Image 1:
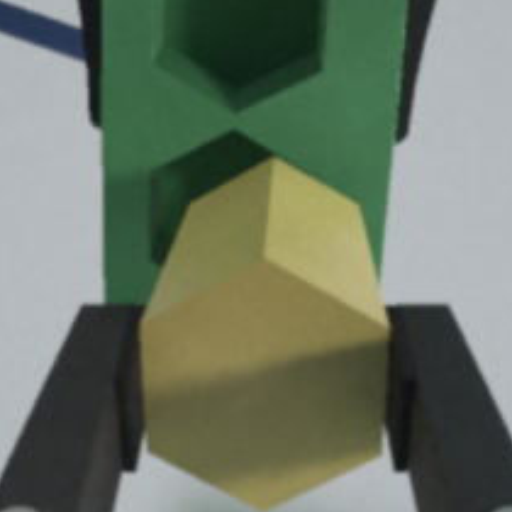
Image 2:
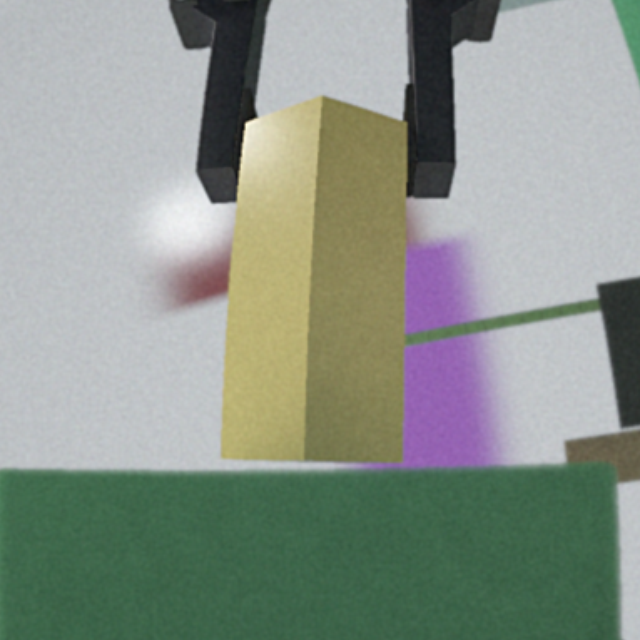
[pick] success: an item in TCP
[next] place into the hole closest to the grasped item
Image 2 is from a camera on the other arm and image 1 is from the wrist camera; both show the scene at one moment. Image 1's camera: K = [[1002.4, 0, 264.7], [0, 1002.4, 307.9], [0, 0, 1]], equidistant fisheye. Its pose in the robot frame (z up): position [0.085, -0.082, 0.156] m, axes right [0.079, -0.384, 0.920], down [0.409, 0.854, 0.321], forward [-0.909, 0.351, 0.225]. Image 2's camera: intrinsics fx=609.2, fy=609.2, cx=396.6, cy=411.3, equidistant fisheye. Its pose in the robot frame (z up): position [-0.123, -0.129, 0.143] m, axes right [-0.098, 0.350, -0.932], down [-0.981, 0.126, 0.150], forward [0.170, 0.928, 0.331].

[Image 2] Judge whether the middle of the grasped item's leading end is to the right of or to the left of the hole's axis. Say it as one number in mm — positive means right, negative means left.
-9.0
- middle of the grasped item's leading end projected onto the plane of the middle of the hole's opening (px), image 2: (315, 503)

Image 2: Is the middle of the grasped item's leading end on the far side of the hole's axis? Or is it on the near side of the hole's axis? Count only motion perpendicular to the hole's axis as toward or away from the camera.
far side

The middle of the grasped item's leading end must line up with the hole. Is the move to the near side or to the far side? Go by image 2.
near side

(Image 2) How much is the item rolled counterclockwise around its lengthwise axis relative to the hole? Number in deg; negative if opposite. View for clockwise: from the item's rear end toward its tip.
3

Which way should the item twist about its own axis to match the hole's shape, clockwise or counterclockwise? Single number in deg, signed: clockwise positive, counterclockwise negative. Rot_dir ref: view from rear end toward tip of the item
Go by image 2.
3
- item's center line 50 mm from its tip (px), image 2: (323, 229)
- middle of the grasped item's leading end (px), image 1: (274, 250)
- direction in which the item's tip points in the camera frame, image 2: [-0.01, 1.00, -0.10]

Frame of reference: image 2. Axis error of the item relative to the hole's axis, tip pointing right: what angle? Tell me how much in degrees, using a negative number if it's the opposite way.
-1
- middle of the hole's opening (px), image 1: (230, 220)
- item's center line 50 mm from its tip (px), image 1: (267, 337)

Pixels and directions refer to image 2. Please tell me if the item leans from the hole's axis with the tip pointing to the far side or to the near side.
far side
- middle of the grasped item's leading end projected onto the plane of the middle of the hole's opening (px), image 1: (273, 236)
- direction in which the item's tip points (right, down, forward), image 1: [0.03, -0.34, 0.94]
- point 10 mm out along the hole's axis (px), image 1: (229, 236)
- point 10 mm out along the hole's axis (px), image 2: (360, 451)
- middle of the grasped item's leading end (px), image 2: (315, 462)
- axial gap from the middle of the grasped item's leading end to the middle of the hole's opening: 8.5 mm
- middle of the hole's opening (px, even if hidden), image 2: (361, 502)

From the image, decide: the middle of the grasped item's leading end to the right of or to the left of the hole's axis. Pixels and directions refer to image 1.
right

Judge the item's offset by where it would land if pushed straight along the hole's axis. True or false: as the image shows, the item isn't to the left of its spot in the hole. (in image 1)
True
